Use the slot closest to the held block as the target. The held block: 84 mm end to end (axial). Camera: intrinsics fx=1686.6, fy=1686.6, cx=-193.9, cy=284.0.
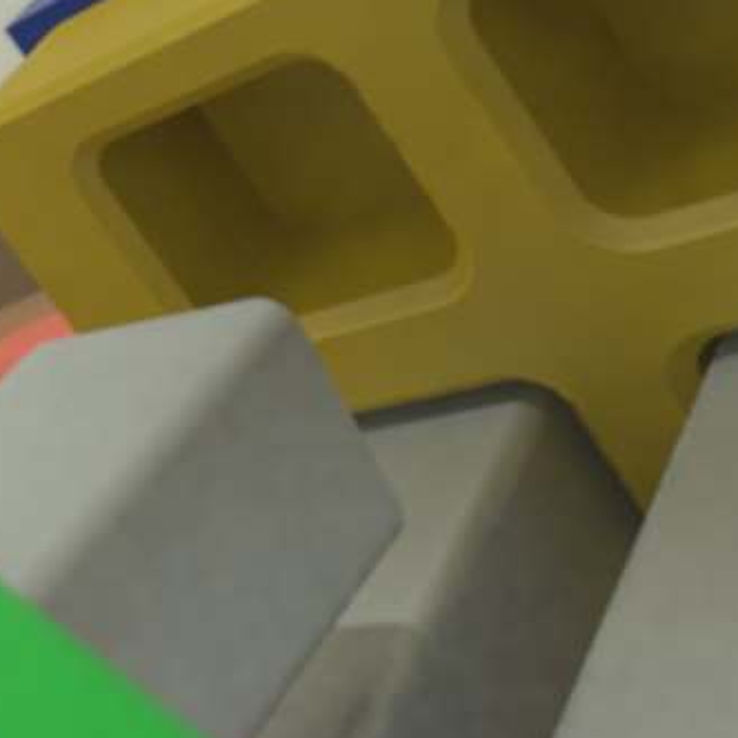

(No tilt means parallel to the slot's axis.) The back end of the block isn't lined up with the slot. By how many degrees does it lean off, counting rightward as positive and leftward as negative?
-5°

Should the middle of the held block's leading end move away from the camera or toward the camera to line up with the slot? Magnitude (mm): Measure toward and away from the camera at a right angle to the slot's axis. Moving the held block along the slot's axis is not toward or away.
away, 5.3 mm

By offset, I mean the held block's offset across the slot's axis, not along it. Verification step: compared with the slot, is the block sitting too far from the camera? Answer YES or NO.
NO

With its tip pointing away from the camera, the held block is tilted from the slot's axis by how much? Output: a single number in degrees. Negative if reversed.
1

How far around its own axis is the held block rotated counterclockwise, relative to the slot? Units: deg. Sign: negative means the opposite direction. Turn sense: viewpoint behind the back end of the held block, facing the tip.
-4

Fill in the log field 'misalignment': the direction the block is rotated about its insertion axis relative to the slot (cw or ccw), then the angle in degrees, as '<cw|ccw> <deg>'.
cw 4

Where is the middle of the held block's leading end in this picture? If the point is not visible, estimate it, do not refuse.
(209, 431)

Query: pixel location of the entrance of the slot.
(258, 218)

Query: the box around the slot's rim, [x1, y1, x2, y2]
[72, 57, 469, 351]

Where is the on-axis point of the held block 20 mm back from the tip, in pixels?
(81, 580)

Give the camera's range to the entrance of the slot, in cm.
17.1 cm

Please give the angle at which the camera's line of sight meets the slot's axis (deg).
43°

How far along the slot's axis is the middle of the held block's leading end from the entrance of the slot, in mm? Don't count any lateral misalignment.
30.5 mm

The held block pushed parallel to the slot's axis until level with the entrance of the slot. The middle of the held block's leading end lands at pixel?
(348, 226)

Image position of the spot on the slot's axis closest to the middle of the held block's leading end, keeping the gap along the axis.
(114, 413)
